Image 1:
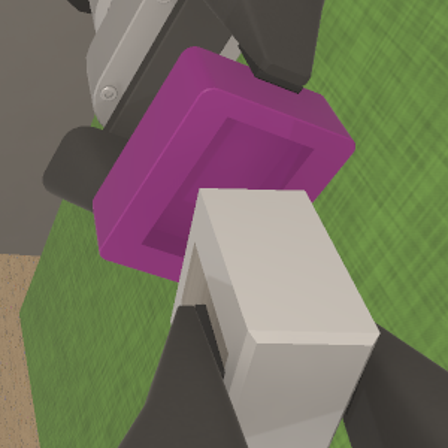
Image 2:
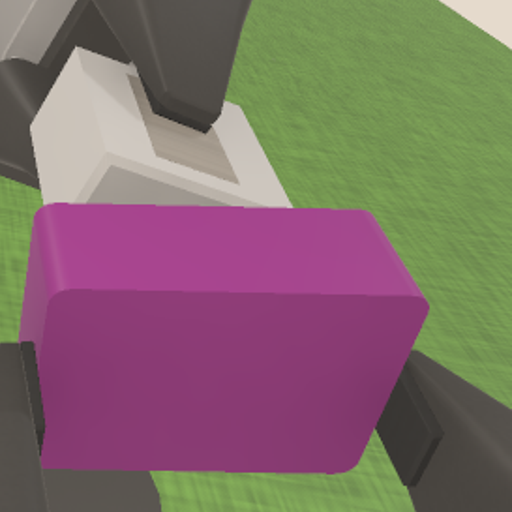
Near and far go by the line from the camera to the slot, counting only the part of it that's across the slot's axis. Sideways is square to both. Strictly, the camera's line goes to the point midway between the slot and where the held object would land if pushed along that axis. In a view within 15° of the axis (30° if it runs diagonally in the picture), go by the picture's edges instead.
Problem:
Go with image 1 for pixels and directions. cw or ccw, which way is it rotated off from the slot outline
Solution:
ccw

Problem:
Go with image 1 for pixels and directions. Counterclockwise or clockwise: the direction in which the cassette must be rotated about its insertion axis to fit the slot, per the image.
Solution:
clockwise

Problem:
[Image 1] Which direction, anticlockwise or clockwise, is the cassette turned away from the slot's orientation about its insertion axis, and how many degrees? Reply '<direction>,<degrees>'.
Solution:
anticlockwise,20

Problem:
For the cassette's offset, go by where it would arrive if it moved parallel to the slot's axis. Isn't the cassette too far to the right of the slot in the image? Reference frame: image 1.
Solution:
No

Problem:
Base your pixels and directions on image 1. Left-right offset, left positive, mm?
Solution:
2 mm

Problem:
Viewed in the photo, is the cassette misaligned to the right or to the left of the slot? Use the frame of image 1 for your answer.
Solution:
Left

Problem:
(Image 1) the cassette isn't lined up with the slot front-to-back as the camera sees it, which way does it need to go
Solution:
forward, toward the camera

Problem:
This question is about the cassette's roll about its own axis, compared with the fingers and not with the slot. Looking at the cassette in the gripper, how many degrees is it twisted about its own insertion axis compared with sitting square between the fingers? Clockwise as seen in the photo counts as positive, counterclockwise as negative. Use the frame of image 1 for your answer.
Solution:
2°

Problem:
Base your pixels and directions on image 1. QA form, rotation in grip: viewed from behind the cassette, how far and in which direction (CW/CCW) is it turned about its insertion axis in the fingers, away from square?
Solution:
2° CW

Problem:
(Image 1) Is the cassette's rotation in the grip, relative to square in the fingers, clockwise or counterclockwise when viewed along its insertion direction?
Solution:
Clockwise
